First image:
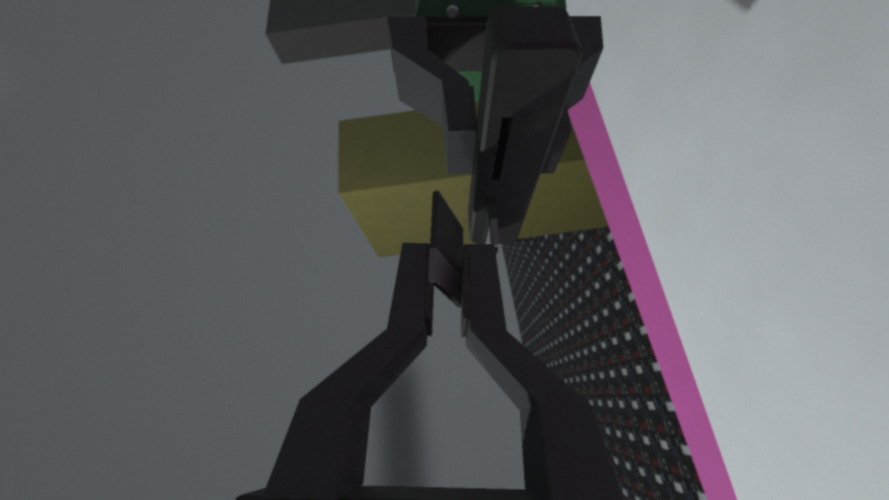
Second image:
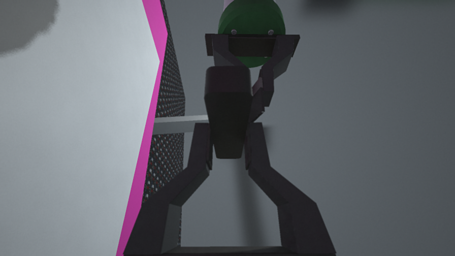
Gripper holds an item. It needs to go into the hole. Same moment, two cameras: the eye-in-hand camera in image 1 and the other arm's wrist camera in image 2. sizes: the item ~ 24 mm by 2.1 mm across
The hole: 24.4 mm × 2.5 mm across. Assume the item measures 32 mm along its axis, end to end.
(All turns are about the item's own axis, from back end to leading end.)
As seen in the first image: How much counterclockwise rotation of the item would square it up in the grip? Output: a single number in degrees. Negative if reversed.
-22
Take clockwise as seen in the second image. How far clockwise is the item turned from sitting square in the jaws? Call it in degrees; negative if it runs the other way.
22
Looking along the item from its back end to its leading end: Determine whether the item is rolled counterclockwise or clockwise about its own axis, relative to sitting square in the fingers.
Counterclockwise
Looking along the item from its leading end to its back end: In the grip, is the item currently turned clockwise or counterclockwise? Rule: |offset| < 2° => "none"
Clockwise
